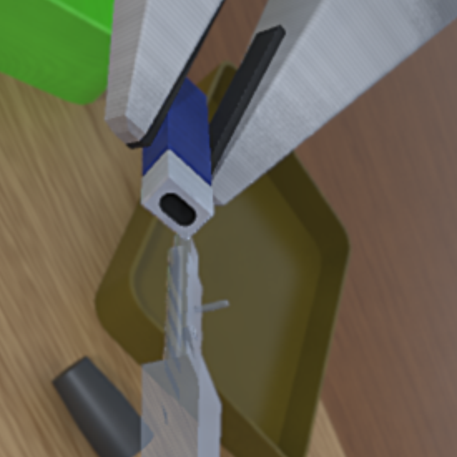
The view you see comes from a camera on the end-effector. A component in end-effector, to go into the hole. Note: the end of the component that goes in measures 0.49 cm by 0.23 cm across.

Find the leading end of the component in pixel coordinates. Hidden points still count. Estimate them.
(186, 246)
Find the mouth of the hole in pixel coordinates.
(177, 209)
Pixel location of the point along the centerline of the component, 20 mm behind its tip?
(183, 358)
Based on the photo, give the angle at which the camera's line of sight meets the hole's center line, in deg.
33
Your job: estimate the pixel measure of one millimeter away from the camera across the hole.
6.6
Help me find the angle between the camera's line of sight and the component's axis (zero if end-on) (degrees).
38
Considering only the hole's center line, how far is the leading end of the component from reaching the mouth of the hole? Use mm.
11.3 mm
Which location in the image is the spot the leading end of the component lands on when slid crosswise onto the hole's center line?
(179, 261)
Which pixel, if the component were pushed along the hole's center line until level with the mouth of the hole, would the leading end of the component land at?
(184, 194)
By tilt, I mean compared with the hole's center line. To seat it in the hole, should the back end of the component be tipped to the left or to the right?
right
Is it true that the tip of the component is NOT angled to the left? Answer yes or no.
yes
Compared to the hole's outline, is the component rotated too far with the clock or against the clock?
with
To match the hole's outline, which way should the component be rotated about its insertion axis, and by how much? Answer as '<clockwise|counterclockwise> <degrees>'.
counterclockwise 30
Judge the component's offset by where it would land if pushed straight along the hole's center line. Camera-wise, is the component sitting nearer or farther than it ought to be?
nearer
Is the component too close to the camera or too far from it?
Too close
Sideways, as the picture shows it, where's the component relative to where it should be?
Too far right
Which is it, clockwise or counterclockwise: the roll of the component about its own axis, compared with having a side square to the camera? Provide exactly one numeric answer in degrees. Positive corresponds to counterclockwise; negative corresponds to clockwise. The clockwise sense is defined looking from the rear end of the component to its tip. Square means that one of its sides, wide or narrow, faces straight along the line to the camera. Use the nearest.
19
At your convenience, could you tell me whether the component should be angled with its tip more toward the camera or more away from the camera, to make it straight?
Away
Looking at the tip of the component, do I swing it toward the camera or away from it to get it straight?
Away
